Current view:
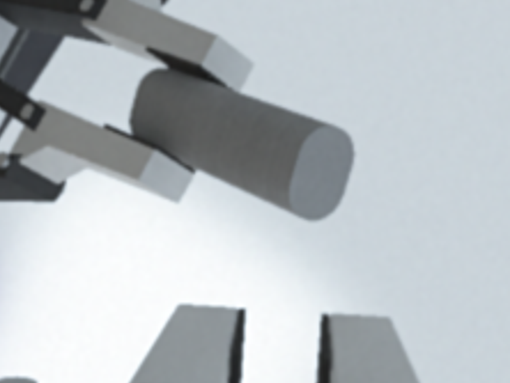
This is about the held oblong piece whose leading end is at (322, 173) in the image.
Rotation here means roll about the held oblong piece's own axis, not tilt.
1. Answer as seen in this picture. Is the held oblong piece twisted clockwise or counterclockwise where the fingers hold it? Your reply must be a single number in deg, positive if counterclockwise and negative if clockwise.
16
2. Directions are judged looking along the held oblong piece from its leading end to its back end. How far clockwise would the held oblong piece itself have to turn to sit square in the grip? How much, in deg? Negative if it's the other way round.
16
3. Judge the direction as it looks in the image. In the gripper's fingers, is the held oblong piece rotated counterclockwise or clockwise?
counterclockwise
